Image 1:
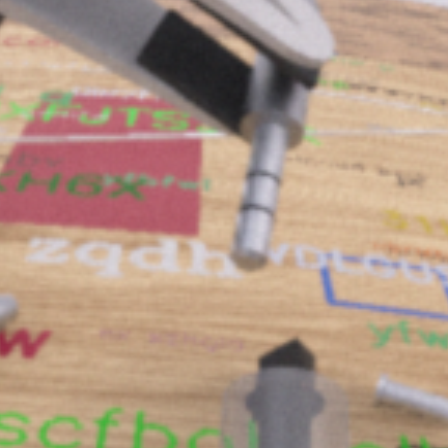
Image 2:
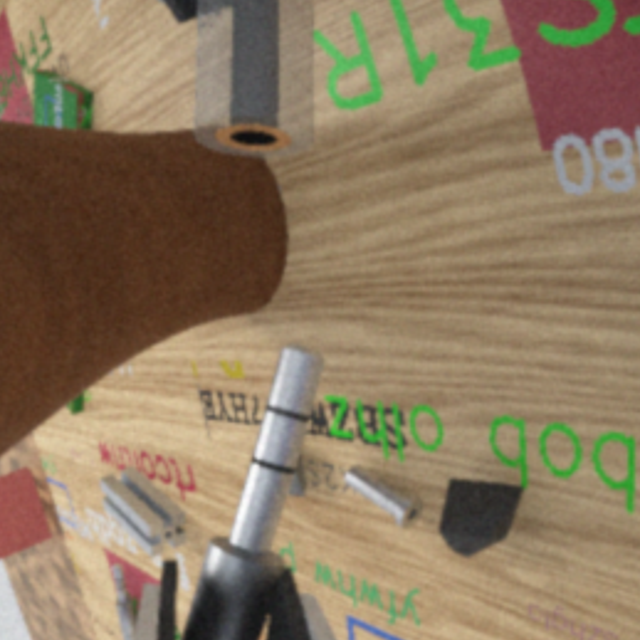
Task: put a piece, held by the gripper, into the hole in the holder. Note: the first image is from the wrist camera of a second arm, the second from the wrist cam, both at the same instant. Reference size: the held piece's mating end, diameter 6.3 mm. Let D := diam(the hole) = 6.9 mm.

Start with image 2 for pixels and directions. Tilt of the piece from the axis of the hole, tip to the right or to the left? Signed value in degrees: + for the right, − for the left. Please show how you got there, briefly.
Tip at (305, 347)
30 mm back along its center line: (247, 550)
If it were straight, that would be at (285, 557)
The difference has a component of 37.7 px to the left
At about 6.86 px/mm, that's 37.7 / 6.86 = 5.5 mm
Its rear end leans asin(5.5 / 30) = 11° that way, so its tip points to the right
=> 11
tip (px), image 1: (247, 264)
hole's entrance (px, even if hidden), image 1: (285, 403)
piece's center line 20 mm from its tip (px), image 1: (264, 171)
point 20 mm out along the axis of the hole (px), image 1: (287, 291)
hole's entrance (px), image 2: (253, 138)
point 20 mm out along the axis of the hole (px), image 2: (248, 270)
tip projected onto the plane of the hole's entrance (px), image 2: (313, 141)
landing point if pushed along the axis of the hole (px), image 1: (238, 423)
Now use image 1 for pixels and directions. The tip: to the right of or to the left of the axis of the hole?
left
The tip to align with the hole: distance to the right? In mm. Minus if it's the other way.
6.3
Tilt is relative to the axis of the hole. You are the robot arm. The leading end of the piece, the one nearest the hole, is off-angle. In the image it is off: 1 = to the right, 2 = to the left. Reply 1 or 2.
2
